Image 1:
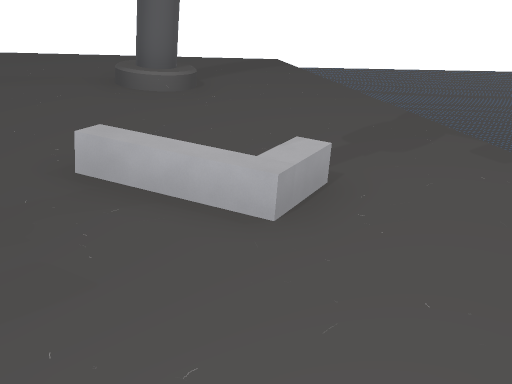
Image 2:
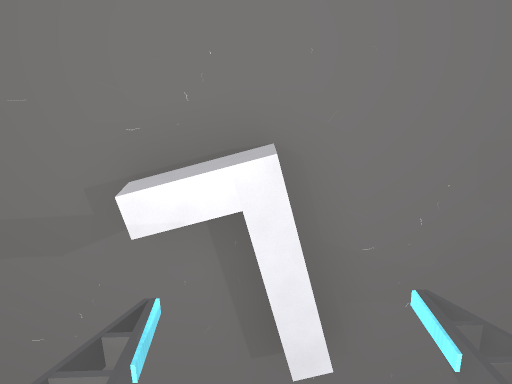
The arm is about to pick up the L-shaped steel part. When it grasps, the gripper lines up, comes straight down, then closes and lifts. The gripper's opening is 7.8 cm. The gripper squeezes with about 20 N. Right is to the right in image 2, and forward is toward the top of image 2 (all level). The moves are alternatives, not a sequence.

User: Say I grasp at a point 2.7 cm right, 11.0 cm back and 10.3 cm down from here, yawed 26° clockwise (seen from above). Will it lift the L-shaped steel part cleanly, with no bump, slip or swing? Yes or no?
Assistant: No

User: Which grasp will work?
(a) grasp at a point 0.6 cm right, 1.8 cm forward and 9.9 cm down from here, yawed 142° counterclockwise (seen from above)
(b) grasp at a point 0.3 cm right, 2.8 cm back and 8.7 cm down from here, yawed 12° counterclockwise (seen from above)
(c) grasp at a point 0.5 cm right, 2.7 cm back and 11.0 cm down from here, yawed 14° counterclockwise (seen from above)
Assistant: (c)

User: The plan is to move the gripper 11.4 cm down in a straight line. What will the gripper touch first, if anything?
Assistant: The L-shaped steel part

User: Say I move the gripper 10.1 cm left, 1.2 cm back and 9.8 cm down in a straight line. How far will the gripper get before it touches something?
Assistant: About 13.4 cm
